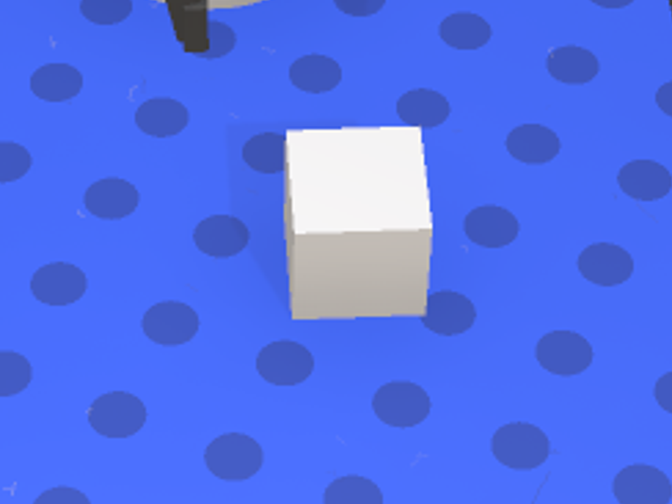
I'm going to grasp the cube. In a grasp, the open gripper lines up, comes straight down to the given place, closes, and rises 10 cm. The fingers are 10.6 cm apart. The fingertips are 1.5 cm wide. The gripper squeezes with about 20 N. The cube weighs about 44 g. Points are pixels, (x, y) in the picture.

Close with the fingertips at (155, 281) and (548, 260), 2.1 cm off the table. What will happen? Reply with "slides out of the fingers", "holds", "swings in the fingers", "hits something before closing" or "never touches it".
holds
